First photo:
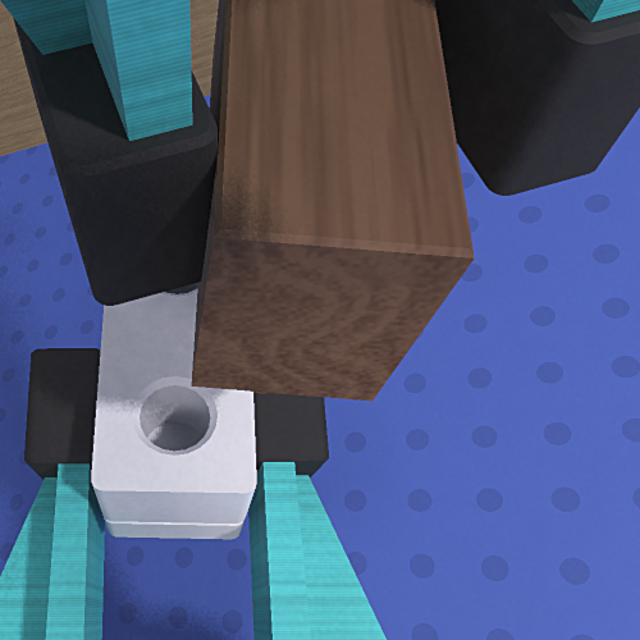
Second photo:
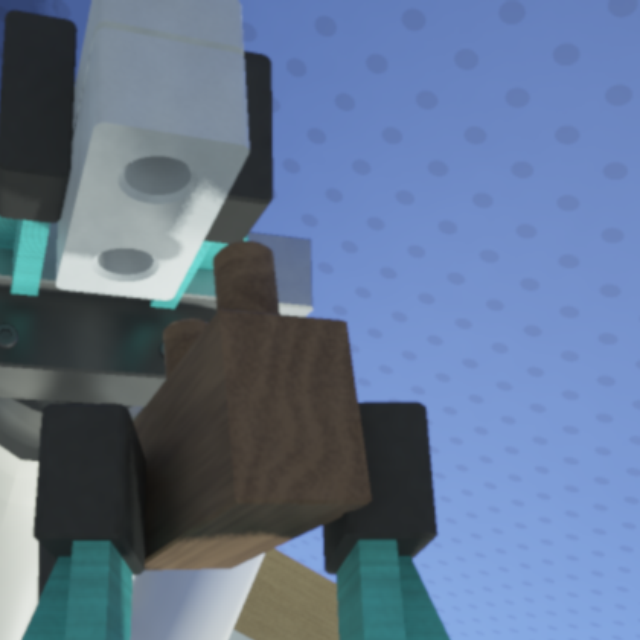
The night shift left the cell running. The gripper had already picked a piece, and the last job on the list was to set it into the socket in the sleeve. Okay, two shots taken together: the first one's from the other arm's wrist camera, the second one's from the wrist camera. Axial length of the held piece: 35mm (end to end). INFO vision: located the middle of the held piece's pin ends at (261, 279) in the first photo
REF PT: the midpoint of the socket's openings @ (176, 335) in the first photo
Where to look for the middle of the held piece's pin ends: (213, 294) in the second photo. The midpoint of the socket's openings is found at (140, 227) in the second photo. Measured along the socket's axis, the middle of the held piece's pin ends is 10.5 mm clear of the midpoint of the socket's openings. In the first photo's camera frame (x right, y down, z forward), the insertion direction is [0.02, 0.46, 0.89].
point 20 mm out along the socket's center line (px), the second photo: (140, 356)
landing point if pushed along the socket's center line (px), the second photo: (211, 229)

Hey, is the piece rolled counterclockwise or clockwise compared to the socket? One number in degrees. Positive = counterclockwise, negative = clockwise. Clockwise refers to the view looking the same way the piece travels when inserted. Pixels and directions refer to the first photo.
-3

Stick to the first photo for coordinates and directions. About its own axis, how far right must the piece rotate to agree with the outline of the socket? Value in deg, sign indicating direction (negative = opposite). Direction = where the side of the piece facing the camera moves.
3

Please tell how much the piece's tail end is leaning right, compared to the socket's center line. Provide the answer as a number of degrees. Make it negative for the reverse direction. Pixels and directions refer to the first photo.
2

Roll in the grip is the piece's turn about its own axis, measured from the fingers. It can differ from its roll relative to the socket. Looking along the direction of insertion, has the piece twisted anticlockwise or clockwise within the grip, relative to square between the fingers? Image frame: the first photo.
clockwise
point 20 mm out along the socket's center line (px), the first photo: (176, 241)
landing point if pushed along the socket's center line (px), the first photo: (252, 323)
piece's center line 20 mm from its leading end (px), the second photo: (224, 430)
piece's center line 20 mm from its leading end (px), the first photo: (294, 157)

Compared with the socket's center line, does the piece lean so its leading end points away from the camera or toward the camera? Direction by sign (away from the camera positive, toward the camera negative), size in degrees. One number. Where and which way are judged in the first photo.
0

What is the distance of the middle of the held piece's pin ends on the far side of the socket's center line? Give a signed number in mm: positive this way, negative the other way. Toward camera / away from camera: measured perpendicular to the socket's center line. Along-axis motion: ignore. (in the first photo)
2.7

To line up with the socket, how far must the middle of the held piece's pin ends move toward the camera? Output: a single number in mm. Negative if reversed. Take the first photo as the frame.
2.7

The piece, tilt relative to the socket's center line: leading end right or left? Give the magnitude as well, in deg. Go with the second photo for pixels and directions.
2° left

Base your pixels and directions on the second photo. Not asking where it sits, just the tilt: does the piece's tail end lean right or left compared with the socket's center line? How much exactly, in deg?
2° right
